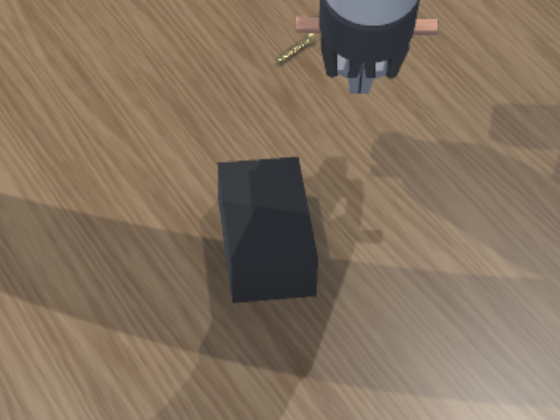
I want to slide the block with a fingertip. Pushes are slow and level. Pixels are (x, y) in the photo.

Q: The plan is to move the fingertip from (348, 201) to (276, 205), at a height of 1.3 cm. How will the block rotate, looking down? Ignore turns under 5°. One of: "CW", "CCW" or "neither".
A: CCW
